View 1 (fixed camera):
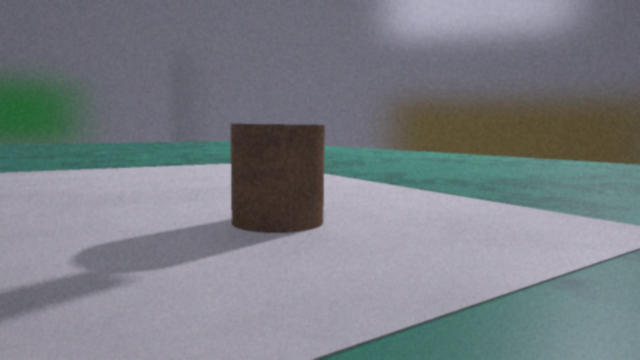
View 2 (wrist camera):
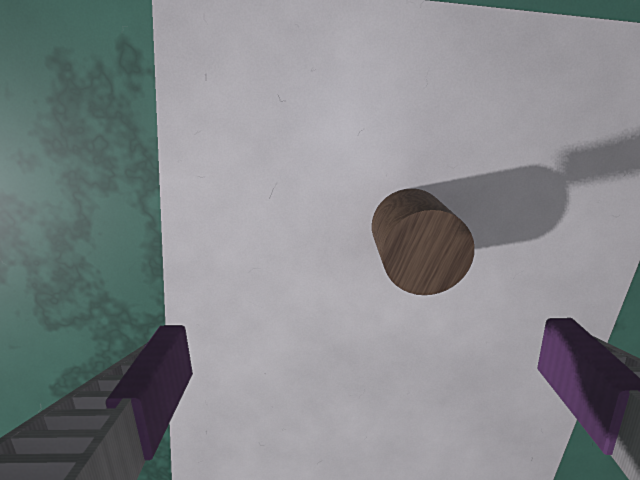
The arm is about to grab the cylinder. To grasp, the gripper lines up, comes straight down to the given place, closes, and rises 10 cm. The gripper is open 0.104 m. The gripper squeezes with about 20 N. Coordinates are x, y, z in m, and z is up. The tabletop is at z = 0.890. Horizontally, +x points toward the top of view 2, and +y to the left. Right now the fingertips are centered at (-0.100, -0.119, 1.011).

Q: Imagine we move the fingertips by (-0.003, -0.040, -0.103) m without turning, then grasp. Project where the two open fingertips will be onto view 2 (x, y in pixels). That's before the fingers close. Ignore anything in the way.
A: (323, 243) and (515, 238)

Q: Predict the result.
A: It's held firmly, and lifts cleanly.

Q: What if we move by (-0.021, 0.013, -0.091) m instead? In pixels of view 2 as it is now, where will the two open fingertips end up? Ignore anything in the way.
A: (223, 281) and (419, 277)

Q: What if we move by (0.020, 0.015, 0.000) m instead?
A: (128, 289) and (498, 281)

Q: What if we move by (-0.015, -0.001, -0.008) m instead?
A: (203, 374) and (521, 369)
